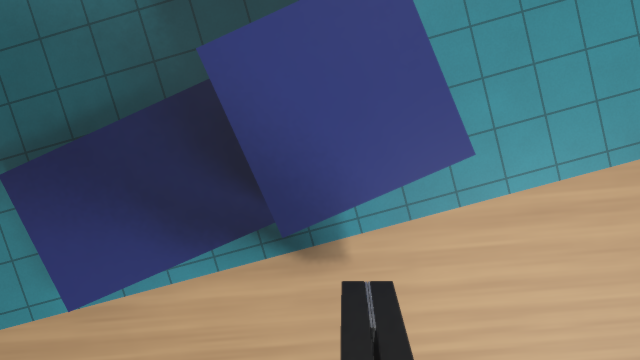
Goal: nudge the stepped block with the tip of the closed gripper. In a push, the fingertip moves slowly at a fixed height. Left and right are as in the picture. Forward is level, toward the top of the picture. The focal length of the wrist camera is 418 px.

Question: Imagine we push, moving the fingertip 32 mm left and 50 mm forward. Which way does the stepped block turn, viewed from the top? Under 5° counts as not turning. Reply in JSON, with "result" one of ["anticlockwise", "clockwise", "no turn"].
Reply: {"result": "clockwise"}

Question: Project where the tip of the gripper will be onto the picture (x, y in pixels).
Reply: [275, 163]

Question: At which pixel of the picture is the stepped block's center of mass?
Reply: [281, 132]

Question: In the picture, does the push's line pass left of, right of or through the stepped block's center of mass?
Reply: Left of it
